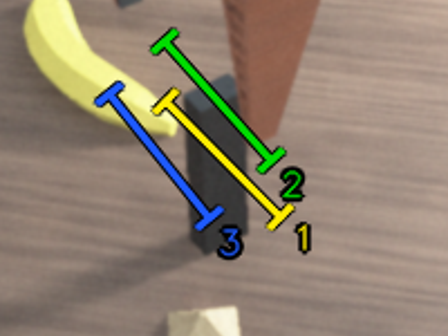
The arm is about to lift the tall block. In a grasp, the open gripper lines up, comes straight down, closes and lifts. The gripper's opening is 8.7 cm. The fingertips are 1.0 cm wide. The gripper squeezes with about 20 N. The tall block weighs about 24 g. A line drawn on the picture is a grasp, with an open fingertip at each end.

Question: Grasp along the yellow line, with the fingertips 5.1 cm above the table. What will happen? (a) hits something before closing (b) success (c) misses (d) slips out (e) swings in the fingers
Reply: b
